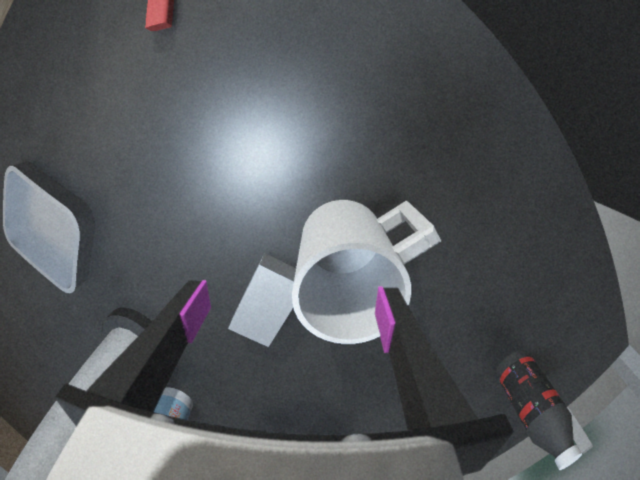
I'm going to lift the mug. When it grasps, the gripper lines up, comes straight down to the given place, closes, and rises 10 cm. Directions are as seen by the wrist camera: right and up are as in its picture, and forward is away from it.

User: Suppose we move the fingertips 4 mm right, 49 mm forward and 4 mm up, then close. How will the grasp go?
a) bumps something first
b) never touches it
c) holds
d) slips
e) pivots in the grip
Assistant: b
